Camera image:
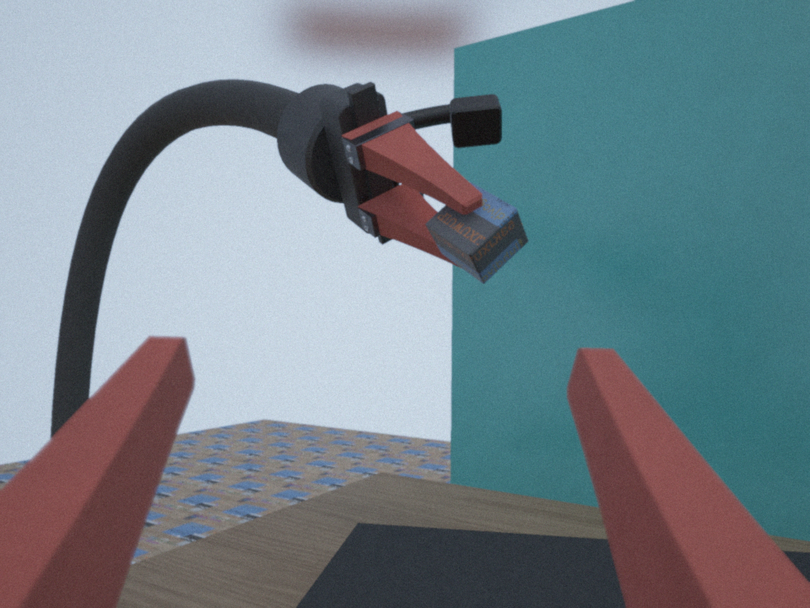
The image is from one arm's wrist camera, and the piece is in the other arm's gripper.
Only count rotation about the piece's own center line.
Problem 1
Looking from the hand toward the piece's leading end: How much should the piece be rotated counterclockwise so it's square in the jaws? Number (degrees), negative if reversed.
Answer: 18

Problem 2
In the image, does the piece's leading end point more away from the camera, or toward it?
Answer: Toward

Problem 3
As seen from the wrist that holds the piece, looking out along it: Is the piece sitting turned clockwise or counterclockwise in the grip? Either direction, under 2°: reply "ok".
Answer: Clockwise
